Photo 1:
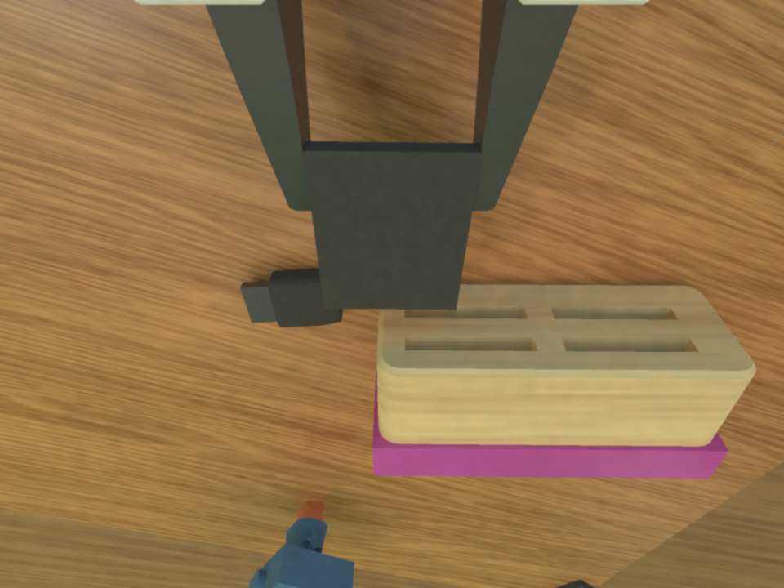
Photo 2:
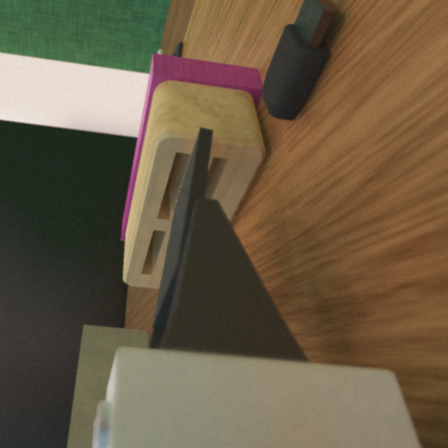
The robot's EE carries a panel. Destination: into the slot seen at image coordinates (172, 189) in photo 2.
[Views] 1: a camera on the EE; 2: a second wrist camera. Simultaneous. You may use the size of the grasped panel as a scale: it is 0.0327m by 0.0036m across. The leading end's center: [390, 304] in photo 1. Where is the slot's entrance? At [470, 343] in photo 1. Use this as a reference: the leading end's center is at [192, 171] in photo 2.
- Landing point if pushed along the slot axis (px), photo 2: [190, 144]
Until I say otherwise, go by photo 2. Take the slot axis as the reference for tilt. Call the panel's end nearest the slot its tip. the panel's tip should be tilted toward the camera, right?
yes
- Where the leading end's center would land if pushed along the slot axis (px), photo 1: [390, 339]
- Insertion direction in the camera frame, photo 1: [0.00, 0.78, 0.62]
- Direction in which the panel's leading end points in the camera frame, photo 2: [0.21, -0.77, 0.61]
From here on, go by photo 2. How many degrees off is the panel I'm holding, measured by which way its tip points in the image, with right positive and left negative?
9.4°
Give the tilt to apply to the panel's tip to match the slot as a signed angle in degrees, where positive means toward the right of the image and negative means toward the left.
-9.4°
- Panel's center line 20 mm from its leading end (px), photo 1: [391, 245]
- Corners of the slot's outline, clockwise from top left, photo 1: [404, 336], [533, 336], [537, 351], [405, 350]
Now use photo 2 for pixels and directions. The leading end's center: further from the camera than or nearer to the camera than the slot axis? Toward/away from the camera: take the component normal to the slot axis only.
Nearer
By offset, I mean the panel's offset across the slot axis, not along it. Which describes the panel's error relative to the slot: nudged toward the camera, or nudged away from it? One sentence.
It's nudged toward the camera.
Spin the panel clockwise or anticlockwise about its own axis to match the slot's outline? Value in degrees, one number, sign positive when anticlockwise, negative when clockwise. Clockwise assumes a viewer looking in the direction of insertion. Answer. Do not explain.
-0.5
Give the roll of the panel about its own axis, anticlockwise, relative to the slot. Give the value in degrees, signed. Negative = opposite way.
+0.5
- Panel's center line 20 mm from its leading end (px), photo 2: [183, 221]
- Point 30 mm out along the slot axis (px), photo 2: [174, 258]
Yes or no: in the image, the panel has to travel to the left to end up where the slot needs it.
Yes
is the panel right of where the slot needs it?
yes
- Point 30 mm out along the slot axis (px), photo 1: [482, 248]
